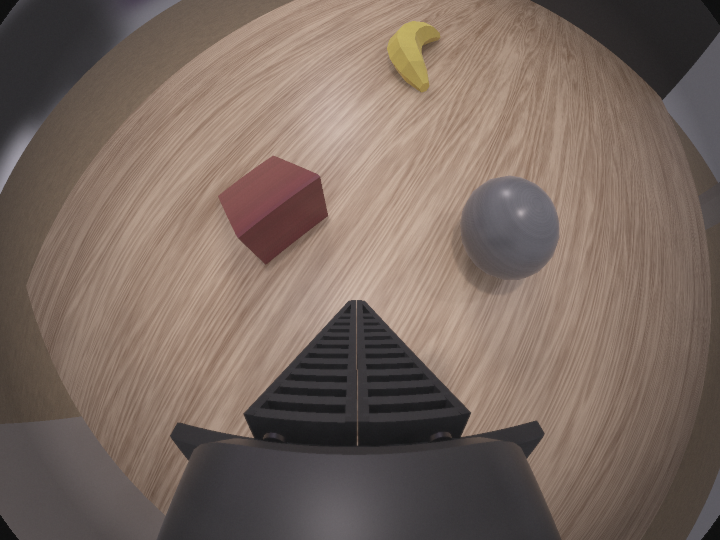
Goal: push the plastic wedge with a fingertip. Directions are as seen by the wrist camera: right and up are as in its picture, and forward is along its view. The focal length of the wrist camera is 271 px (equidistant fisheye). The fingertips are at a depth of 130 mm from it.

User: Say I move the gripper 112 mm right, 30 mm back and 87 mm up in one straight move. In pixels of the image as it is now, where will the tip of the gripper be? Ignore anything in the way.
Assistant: (570, 140)

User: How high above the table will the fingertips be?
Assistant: 68 mm

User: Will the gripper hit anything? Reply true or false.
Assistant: true

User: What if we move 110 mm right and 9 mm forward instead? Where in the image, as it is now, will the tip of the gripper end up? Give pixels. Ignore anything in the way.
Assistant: (538, 301)
